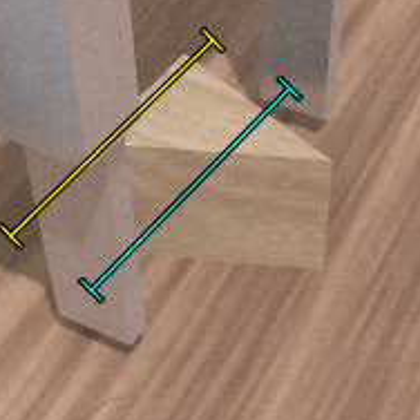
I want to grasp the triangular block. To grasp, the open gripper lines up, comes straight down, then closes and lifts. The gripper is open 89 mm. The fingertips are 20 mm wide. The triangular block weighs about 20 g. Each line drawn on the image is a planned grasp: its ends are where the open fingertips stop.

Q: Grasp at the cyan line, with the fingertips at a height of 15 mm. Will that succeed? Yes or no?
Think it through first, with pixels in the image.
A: Open fingertips: [91, 290] and [289, 88]
Way in: clear.
The fingers overlap it by 18 mm from their tips.
Width at the pads: 34 mm
Once gripped, the pads press on it about 20° from head-on.
Weight: about 20 g
Center of mass: [204, 174], 1 mm horizontally from the middle of where it's gripped
The pads can hold that.
Answer: Yes
